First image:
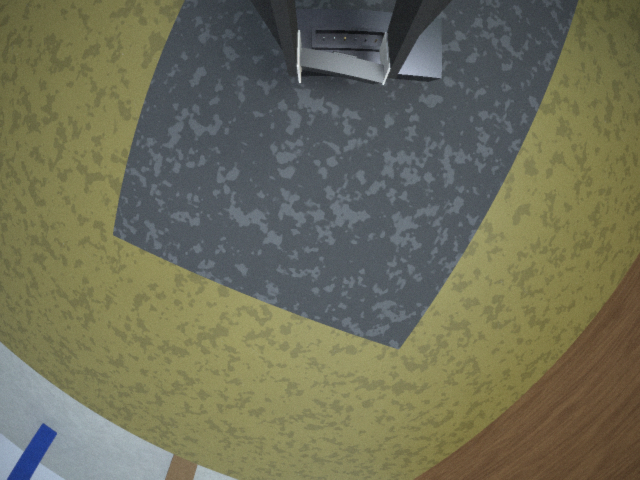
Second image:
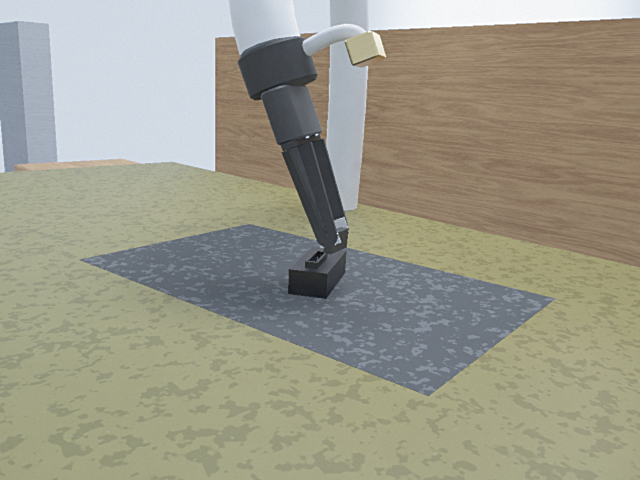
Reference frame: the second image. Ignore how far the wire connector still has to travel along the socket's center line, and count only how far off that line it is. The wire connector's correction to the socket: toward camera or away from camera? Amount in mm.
Away from camera, 11.7 mm.
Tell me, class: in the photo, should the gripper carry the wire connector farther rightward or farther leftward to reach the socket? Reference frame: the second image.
It should carry it farther leftward.
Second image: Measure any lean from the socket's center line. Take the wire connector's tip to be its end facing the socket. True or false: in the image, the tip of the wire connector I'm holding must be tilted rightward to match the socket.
True
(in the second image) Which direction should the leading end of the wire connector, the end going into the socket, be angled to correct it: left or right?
right
